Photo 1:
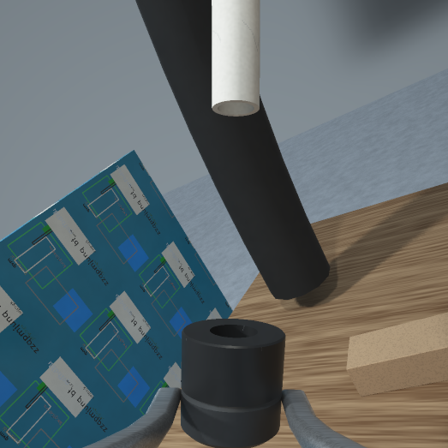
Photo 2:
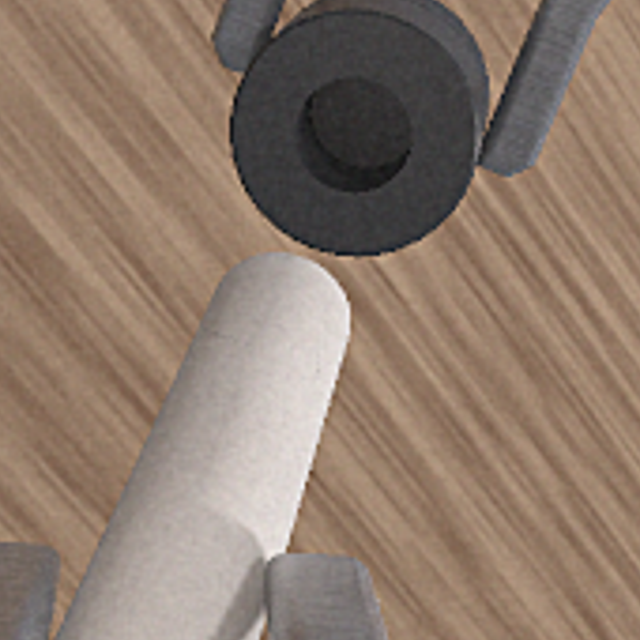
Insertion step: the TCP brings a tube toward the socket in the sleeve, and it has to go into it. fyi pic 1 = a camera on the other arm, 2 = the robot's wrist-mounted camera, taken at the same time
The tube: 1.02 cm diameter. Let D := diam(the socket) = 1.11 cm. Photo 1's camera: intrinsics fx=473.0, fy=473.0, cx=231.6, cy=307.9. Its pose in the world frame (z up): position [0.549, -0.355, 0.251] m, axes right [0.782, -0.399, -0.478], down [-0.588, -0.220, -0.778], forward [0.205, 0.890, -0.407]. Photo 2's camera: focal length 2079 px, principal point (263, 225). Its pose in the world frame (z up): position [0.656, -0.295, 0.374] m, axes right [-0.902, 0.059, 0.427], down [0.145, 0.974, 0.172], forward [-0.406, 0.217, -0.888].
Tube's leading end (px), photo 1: (235, 108)
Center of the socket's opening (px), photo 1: (233, 330)
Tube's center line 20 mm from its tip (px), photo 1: (235, 11)
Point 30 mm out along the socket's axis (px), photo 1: (239, 196)
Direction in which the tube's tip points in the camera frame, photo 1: [0.00, 1.00, 0.08]
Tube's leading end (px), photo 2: (280, 317)
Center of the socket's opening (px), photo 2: (353, 135)
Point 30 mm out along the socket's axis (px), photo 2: (314, 203)
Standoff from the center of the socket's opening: 48.4 mm
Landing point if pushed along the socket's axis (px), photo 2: (351, 181)
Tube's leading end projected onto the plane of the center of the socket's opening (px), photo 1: (228, 325)
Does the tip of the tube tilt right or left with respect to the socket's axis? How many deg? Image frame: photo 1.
Right, 2.1°
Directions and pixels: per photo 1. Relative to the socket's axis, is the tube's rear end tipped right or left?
Left
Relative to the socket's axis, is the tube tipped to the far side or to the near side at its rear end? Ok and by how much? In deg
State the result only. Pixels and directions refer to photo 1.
Far side, 8.3°
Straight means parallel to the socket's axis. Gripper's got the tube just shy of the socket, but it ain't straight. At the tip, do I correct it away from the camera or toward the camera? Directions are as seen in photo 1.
Away
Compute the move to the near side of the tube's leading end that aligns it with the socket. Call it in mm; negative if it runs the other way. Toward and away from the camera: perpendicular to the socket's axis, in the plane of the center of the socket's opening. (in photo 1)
+4.2
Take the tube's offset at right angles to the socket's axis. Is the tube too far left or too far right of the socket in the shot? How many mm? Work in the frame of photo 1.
Left, 1.4 mm
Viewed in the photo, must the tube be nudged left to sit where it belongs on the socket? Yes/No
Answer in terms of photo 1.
No
